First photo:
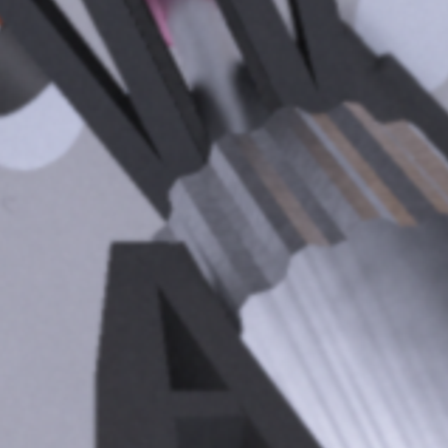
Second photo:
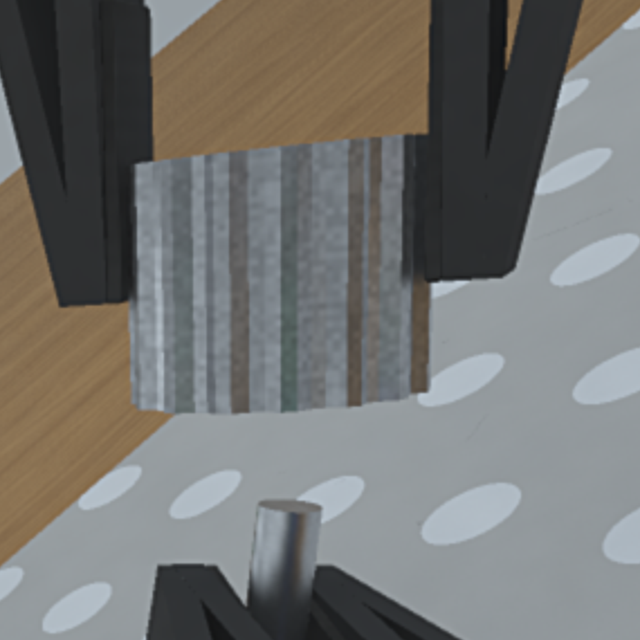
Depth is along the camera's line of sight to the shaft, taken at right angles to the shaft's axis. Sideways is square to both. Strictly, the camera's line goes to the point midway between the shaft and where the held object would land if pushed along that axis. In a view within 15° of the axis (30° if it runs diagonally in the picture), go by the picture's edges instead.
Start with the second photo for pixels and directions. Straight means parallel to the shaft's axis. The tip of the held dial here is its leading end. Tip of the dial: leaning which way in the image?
Right

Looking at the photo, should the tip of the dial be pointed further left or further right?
It should be pointed further left.

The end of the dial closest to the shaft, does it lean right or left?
It leans right.

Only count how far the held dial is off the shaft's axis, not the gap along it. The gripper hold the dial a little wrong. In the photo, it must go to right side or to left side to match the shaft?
Right side

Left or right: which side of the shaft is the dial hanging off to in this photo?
left

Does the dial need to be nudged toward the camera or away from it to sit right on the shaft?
Toward it

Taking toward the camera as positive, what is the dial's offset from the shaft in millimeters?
-3.4 mm

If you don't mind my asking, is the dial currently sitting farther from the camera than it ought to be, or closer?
farther

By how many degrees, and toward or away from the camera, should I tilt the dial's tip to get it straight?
2 degrees, away from the camera.

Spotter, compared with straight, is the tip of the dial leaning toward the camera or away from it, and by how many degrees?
Toward the camera, 2°
